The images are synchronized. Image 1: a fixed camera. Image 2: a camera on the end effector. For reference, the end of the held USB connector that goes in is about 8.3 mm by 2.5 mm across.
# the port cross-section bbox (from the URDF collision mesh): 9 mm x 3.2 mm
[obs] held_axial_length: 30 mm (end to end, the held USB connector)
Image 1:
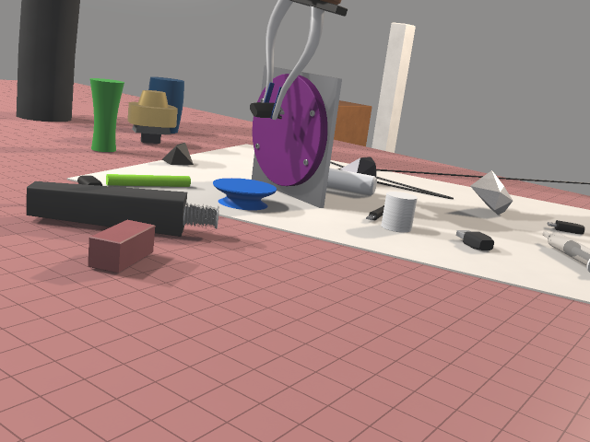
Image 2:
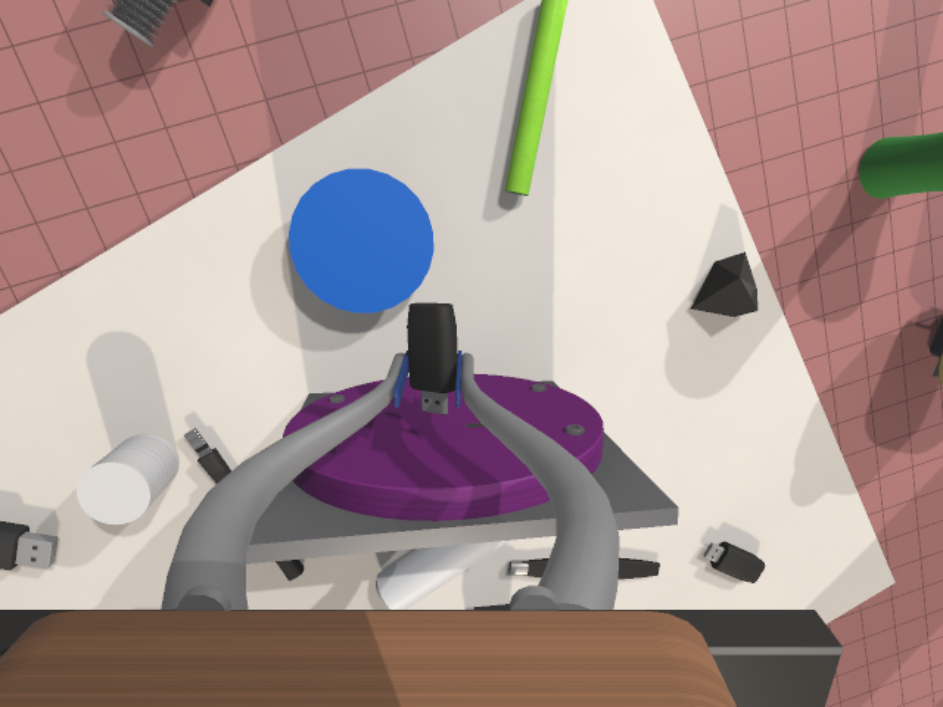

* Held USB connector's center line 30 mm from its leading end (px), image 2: (430, 305)
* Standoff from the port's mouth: 7.6 mm
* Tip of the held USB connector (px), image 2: (435, 411)
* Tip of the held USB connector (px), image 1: (282, 110)
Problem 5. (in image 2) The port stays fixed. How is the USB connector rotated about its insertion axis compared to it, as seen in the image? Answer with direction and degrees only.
clockwise 37 degrees
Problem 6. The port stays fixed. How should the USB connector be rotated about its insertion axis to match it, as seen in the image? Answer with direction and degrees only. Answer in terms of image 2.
counterclockwise 37 degrees
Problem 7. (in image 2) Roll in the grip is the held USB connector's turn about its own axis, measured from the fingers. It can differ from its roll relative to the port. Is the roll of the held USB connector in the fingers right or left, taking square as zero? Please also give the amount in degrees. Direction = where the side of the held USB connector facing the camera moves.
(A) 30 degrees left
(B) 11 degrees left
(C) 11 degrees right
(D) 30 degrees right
A
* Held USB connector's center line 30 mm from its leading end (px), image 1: (253, 109)
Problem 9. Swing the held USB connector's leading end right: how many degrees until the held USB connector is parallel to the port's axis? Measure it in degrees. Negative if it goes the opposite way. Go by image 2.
0
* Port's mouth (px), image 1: (278, 116)
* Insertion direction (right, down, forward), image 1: [0.78, -0.06, 0.62]
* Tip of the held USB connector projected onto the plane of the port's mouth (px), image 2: (435, 437)
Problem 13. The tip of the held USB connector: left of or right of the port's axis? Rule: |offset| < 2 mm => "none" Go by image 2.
Left
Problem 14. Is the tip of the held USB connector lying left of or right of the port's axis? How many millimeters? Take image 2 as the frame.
Left, 12.8 mm
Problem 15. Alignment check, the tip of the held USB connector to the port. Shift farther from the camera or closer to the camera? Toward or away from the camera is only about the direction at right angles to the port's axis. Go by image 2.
Farther
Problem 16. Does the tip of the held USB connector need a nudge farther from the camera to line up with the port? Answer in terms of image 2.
Yes
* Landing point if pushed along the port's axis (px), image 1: (289, 110)
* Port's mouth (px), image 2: (479, 425)
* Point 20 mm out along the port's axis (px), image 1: (260, 116)
